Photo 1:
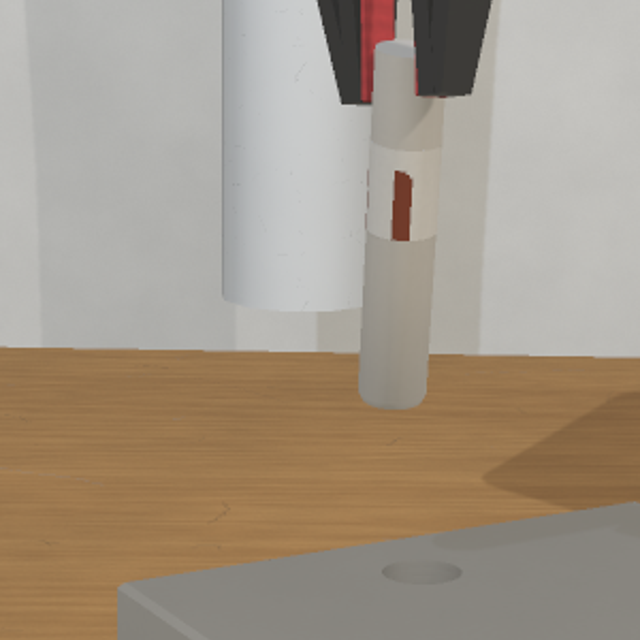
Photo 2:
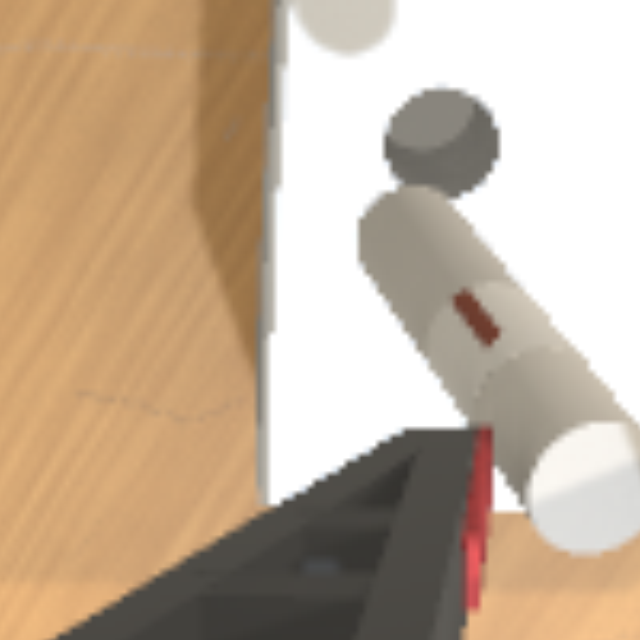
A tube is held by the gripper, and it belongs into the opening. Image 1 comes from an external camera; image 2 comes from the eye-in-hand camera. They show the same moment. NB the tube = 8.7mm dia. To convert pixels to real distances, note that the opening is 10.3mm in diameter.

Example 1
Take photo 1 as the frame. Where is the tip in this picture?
[391, 397]
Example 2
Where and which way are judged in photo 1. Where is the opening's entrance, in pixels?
[422, 572]
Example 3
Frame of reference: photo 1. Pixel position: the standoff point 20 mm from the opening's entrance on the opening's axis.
[425, 420]
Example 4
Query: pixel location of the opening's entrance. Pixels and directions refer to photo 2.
[441, 144]
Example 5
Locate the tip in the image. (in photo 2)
[405, 233]
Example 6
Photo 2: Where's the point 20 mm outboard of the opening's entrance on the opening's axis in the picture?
[464, 200]
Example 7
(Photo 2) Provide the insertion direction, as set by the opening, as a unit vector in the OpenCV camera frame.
[-0.15, -0.39, 0.91]
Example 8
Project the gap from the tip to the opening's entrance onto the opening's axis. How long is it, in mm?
22.3 mm
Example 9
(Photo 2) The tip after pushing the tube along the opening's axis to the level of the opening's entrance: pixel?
[387, 167]
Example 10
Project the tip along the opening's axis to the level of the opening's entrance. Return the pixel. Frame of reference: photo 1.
[388, 564]
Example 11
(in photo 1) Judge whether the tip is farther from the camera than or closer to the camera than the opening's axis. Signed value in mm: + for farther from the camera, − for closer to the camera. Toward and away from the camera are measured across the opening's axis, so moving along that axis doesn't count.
2.9
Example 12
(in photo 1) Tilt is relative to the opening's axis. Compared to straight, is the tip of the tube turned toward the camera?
No
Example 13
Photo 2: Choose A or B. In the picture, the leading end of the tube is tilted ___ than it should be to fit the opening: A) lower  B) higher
B
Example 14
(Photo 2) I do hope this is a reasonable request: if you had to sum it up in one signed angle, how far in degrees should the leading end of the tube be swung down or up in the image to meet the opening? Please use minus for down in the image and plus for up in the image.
-4.6°
